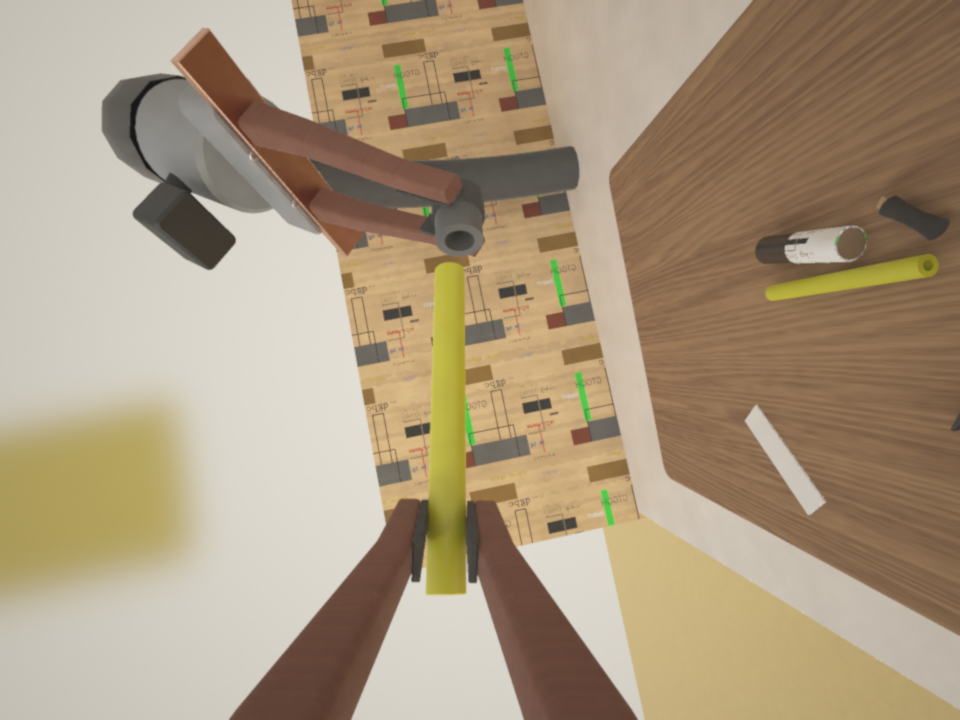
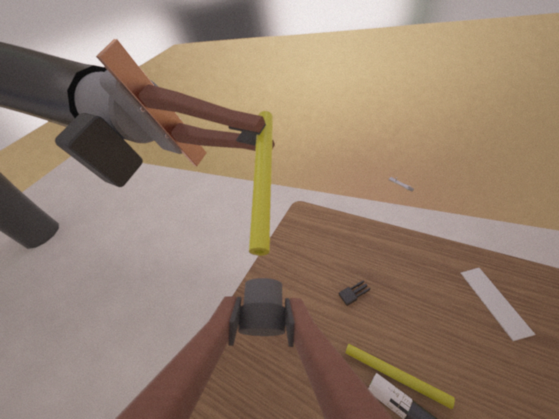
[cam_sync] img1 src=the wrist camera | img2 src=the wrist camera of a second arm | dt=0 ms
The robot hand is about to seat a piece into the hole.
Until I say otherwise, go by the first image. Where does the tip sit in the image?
(449, 271)
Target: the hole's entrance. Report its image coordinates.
(459, 241)
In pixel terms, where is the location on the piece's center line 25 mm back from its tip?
(449, 325)
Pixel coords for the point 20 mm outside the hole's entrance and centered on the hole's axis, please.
(461, 280)
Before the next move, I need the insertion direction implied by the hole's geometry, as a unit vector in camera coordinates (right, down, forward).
[-0.06, -0.90, 0.44]
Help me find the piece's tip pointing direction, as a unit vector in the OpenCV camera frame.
[-0.02, -0.90, 0.44]
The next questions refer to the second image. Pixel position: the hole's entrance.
(263, 284)
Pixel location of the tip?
(259, 251)
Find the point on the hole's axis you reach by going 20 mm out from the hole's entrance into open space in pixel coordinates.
(265, 250)
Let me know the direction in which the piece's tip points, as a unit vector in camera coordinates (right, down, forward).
[0.00, 0.85, -0.52]
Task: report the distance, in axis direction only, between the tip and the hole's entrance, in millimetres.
17.4 mm
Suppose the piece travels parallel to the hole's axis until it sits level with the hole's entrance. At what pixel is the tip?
(257, 282)
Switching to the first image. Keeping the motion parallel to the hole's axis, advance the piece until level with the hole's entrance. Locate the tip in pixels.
(448, 237)
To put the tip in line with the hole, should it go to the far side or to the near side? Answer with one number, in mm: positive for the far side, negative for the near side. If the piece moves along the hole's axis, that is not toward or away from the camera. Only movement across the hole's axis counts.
2.3
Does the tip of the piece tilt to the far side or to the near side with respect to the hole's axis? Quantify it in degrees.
0°
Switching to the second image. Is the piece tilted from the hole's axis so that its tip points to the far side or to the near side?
far side
